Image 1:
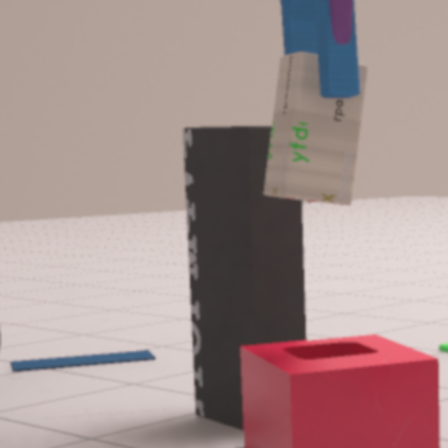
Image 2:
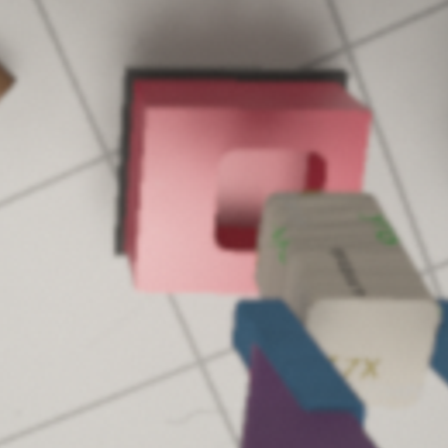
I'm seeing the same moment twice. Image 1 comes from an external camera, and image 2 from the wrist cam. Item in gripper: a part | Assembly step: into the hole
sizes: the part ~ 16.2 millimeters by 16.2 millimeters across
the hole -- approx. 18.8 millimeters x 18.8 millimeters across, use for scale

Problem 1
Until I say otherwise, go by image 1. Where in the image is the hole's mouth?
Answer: (329,350)
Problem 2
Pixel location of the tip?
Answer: (307,200)
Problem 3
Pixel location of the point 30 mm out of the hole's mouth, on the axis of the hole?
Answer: (326,220)
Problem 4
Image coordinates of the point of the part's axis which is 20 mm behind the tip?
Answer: (317,112)
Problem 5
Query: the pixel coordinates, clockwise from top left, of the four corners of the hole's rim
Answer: (277,347), (354,340), (383,352), (303,360)
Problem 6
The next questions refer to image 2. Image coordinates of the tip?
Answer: (313,240)
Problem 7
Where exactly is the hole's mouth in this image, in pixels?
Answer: (269,202)
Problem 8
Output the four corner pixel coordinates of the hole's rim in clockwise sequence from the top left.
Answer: (220,149), (330,151), (317,254), (211,251)
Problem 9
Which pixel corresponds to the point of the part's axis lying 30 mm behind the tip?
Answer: (362,348)
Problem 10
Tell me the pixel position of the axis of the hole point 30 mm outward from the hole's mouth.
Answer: (305,257)
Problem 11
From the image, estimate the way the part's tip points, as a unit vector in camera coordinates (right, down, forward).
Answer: [0.06, -0.51, 0.86]
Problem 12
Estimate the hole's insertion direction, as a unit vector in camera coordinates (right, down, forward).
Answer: [0.07, -0.37, 0.93]
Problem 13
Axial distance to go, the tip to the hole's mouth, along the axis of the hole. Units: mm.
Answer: 35 mm
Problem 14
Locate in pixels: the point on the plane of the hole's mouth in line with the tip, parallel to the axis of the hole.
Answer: (270,178)
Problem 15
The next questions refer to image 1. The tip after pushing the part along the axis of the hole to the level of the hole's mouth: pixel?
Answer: (311,352)
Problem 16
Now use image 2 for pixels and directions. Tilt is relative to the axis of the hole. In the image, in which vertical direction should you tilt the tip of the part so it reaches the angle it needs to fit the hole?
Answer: Down
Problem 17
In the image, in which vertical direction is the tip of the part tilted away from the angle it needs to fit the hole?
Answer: Up
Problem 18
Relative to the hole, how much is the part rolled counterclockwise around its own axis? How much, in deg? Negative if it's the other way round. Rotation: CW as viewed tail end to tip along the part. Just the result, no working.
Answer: 0
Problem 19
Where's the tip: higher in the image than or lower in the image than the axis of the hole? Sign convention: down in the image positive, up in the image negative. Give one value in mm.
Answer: -4
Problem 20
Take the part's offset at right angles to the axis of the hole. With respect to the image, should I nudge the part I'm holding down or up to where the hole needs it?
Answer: down
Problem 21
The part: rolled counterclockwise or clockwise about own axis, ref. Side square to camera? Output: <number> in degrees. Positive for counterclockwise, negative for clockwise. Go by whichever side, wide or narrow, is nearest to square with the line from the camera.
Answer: -29
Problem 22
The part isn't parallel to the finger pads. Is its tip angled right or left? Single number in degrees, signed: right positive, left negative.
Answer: +3
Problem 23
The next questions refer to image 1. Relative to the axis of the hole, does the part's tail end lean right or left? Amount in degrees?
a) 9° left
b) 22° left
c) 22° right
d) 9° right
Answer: d
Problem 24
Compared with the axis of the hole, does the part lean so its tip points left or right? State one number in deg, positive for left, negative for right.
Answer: +9
